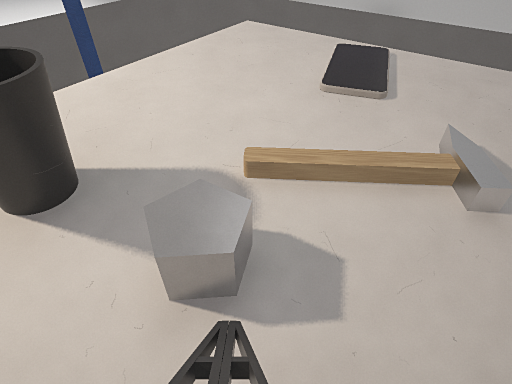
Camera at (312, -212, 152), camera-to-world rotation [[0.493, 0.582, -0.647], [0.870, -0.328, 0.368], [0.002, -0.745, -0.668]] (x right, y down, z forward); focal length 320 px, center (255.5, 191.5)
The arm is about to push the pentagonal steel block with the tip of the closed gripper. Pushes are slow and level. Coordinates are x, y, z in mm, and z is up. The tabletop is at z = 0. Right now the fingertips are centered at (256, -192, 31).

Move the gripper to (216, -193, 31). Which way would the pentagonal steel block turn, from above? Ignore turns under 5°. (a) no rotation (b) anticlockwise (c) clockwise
c

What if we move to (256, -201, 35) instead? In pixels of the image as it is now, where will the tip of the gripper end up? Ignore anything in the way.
(207, 332)
